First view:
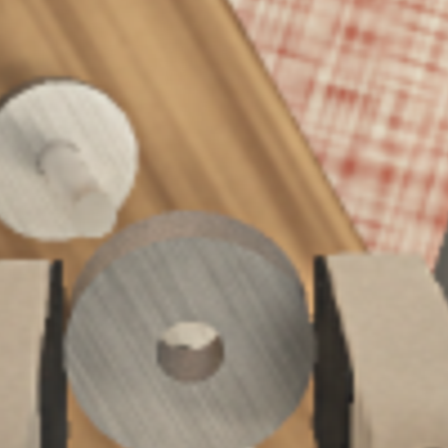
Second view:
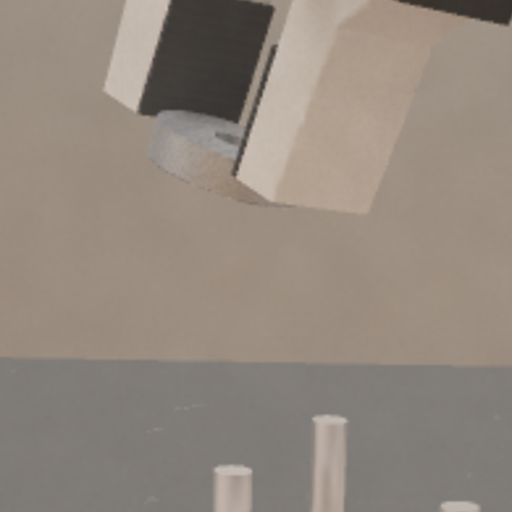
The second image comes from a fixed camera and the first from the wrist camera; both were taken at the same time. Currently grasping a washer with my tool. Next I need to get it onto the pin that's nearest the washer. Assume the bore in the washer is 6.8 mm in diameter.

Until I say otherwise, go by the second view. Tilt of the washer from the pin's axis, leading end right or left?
Left

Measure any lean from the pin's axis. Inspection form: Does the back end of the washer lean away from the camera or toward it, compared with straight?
The back end leans 5° toward the camera.

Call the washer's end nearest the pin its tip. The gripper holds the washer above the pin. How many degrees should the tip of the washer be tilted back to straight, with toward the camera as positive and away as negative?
+5°

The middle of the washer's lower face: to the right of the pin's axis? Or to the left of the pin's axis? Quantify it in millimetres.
2.6 mm left

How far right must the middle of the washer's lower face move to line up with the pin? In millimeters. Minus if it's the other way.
2.6

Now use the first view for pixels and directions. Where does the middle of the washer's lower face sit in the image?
(188, 320)

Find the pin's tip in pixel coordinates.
(94, 215)

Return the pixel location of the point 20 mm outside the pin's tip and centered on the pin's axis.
(124, 261)

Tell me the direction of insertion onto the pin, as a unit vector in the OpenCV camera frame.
[-0.24, -0.08, 0.97]

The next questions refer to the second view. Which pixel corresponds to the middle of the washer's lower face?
(224, 177)

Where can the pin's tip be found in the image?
(233, 470)

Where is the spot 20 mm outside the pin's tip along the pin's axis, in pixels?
(236, 351)

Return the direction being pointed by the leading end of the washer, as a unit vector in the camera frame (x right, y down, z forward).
[-0.36, 0.88, 0.30]

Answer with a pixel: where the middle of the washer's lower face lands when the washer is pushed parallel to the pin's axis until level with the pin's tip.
(216, 471)

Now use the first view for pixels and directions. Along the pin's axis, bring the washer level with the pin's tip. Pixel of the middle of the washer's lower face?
(100, 196)

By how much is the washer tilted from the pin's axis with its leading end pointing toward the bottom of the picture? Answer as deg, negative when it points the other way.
-10
